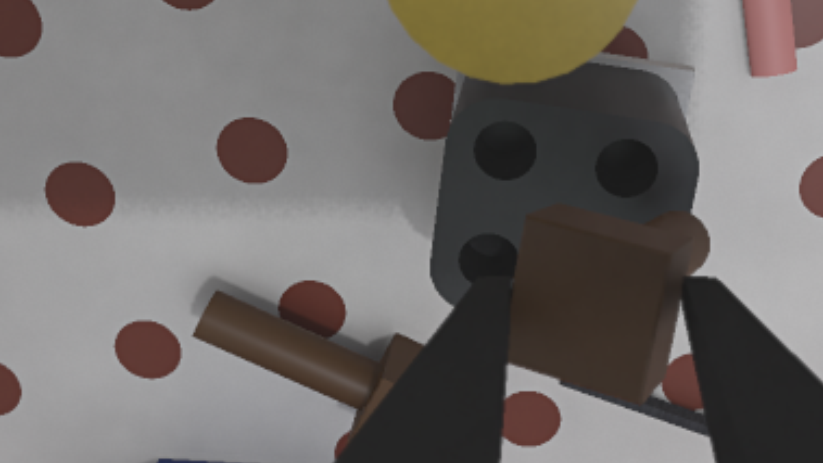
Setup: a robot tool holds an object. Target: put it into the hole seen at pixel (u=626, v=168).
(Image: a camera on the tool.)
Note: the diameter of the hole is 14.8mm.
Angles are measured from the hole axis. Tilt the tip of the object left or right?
Left

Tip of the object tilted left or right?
Right

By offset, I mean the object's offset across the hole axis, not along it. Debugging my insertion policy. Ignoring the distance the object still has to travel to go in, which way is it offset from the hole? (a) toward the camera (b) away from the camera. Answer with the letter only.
b

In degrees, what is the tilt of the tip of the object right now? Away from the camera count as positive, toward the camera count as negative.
+19.7°

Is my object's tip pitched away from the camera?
Yes.

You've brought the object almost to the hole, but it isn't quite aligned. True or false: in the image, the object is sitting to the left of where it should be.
False

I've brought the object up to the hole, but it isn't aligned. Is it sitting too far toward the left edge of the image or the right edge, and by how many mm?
The right edge, 8.1 mm

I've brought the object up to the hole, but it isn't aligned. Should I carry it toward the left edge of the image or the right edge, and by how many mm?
The left edge, 8.1 mm
